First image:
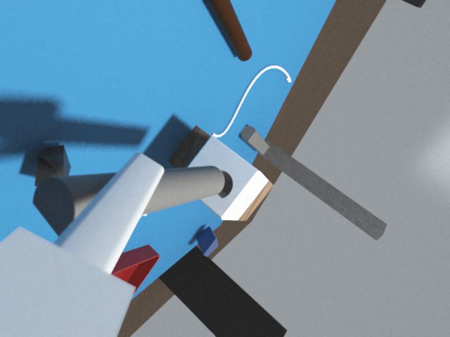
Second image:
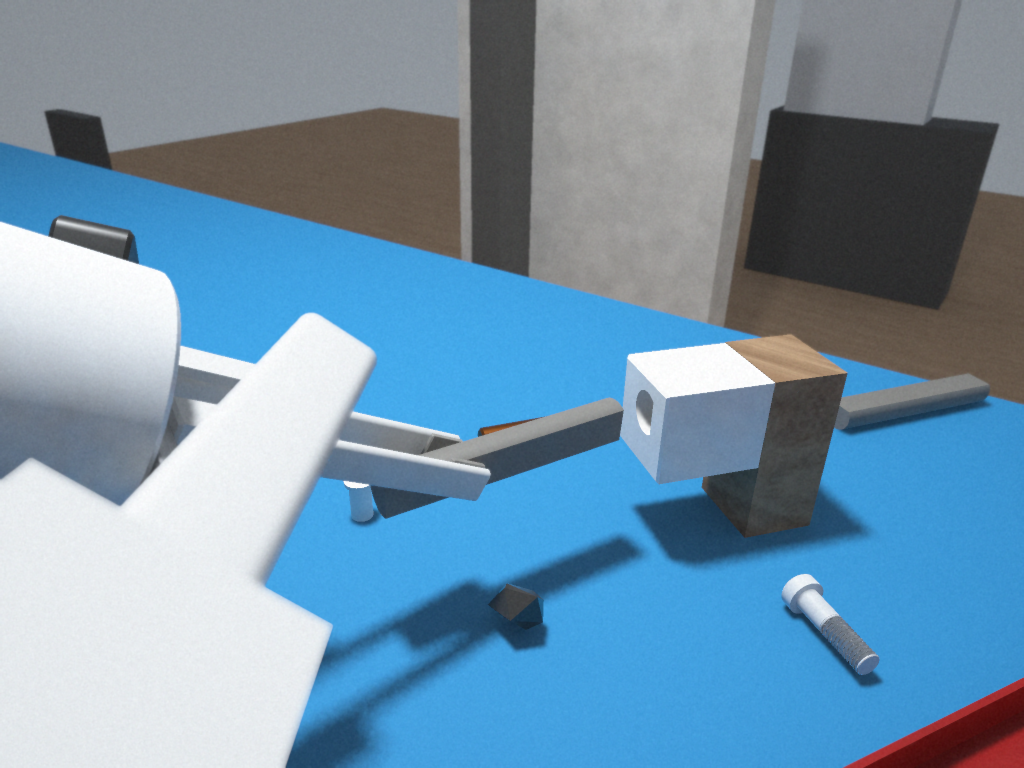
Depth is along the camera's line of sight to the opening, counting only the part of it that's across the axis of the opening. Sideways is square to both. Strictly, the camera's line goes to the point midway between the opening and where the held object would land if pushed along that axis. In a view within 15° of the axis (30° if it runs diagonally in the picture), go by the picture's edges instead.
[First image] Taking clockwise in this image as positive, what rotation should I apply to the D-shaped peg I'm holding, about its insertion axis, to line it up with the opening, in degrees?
-4.2°

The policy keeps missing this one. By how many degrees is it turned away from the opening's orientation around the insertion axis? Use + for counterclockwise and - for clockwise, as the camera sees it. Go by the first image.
-4.2°

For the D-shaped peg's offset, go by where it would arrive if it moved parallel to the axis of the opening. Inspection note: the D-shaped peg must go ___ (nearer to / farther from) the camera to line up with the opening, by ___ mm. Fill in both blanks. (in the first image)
Nearer to, 1.0 mm

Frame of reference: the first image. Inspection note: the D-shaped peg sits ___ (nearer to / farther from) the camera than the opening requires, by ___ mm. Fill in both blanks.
Farther from, 1.0 mm

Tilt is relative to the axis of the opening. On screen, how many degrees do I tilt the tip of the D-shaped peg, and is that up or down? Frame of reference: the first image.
14.2°, down

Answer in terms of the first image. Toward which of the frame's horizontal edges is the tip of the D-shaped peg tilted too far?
Toward the top edge

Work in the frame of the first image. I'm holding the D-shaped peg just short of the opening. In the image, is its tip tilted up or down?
Up

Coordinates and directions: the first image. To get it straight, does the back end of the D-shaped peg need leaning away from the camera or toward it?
Toward the camera

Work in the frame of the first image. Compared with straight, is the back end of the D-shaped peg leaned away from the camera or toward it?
Away from the camera

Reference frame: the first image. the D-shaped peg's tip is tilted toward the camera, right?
yes
